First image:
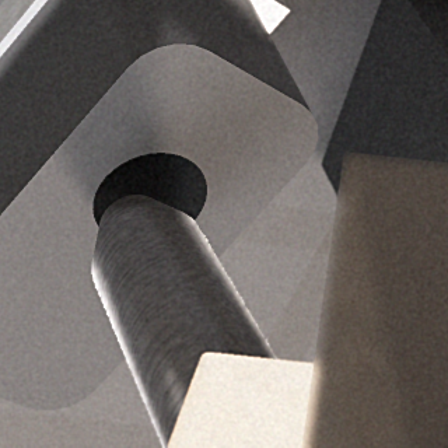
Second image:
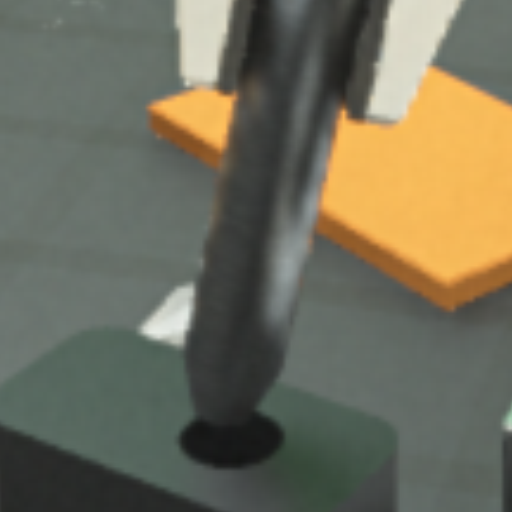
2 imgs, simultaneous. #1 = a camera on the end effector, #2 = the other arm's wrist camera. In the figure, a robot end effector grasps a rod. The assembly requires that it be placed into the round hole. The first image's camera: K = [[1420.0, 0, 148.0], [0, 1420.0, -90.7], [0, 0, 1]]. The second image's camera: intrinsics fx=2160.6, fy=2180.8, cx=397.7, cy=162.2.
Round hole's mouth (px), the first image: (150, 199)
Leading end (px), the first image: (132, 225)
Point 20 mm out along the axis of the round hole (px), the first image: (201, 347)
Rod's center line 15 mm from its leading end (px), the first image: (173, 307)
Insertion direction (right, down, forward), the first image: [-0.22, -0.48, 0.85]
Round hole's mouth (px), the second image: (231, 438)
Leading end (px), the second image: (221, 408)
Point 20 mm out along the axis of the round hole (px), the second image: (225, 280)
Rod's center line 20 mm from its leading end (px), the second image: (255, 255)
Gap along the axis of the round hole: 0.24 cm
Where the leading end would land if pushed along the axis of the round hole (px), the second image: (222, 426)
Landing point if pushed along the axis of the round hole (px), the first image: (127, 209)
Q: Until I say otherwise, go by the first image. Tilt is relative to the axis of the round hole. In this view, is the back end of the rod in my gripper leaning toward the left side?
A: No
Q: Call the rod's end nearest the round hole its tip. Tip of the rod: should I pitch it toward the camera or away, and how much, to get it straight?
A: Toward, 11°
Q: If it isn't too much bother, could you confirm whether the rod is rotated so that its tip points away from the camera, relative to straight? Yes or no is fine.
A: Yes
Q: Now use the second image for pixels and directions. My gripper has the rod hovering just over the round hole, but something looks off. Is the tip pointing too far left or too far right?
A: Too far left.
